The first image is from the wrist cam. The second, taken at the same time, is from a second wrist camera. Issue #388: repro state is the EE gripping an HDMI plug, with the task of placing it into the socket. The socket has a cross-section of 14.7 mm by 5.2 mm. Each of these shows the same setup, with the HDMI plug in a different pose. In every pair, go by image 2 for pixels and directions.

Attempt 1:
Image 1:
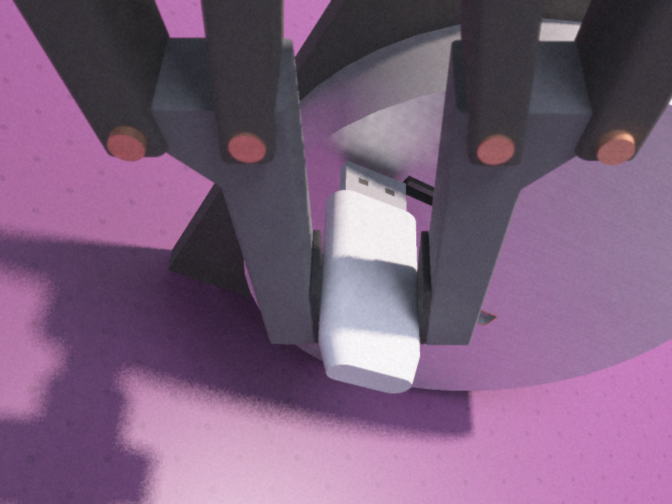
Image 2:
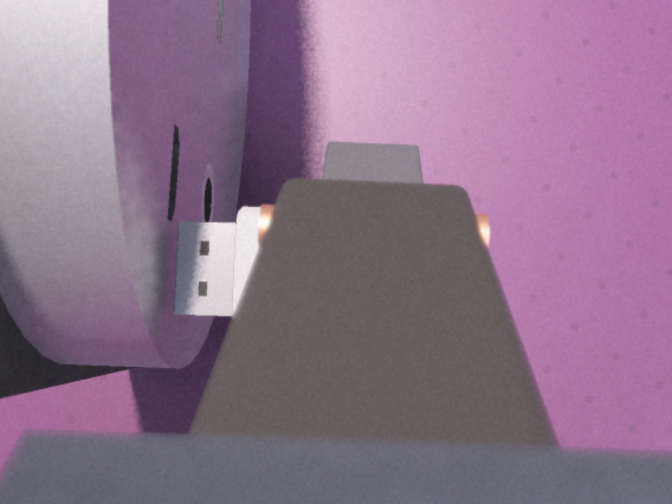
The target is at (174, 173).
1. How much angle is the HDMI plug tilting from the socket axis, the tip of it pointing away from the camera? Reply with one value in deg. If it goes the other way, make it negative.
-1

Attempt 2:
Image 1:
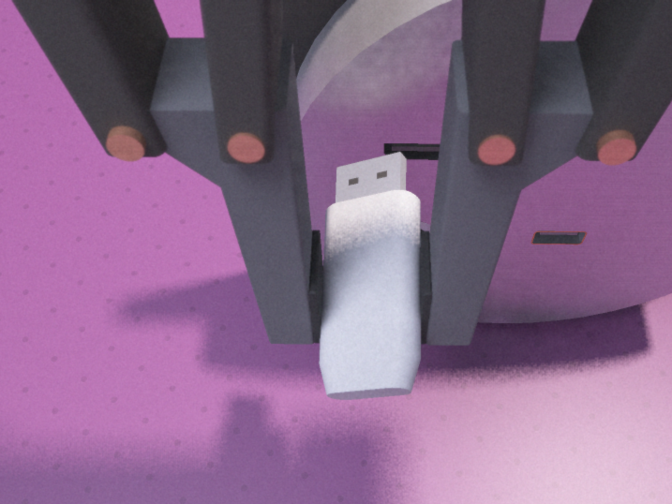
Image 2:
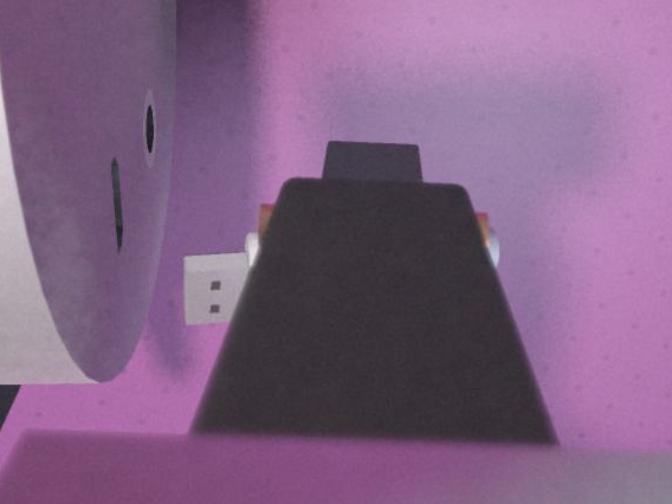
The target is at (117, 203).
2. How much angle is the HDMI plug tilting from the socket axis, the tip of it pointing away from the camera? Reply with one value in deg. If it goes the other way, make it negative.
-8

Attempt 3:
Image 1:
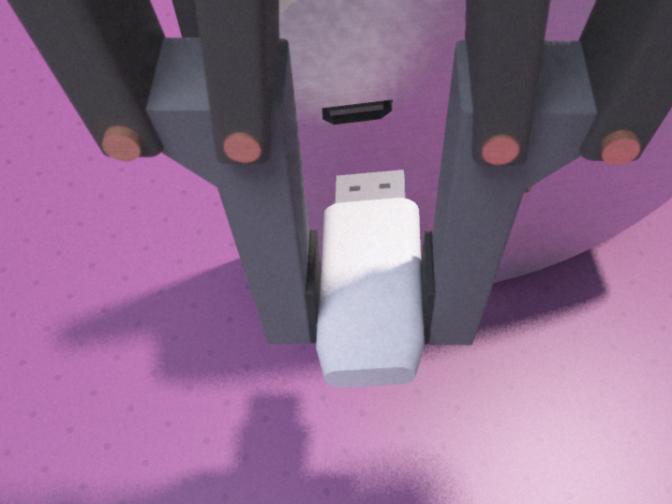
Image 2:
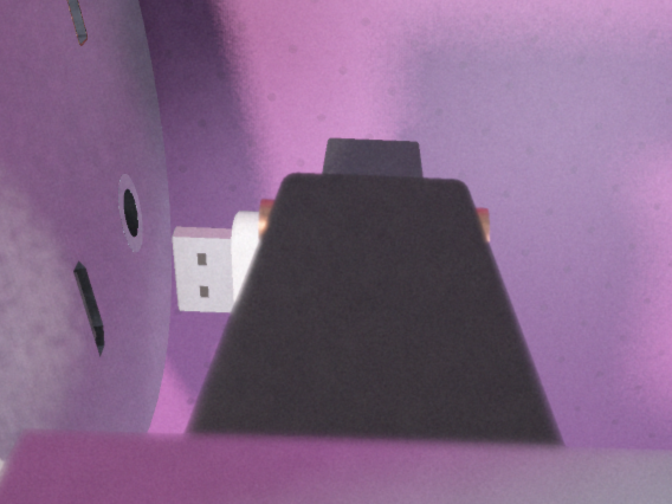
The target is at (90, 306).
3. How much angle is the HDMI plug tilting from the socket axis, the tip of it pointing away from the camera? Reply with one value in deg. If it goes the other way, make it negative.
-1
